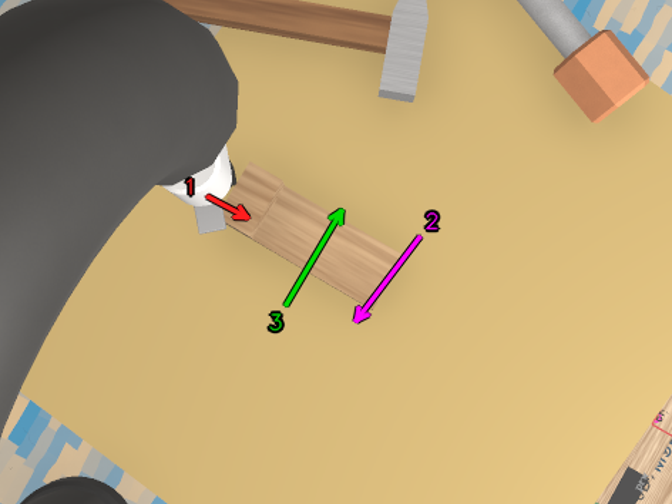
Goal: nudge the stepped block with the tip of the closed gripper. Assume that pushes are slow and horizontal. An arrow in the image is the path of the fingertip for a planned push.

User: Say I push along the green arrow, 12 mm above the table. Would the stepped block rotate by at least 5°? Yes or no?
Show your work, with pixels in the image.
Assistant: The push goes from [286, 304] to [341, 211].
In the image, it goes mostly up.
The center of mass is at [296, 228].
The push's line passes right of the center of mass.
Pushing up, right of the center of mass, turns it counterclockwise.
Answer: Yes
